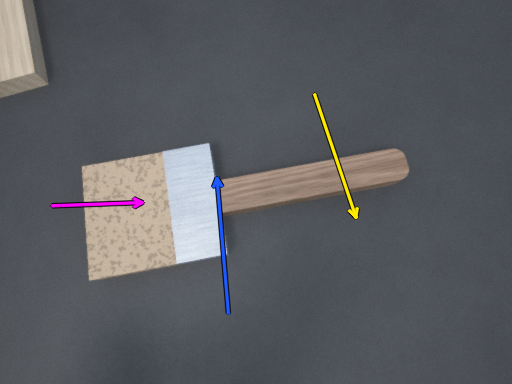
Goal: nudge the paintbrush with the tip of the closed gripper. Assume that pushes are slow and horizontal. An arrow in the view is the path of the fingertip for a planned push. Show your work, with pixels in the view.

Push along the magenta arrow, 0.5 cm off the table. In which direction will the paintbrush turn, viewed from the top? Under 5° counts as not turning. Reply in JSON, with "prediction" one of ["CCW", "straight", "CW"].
Center of mass: [210, 200]
Path: [52, 205] to [142, 202]
The line of the push goes through the center of mass.
That leaves almost no lever to turn it.
Answer: {"prediction": "straight"}
